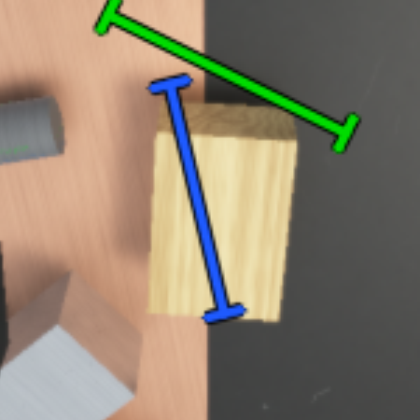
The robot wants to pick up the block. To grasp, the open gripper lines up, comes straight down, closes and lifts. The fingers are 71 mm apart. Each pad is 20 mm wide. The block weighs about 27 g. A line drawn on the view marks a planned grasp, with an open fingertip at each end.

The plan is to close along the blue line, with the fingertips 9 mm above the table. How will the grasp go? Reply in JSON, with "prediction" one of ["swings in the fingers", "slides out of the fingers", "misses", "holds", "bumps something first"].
{"prediction": "holds"}
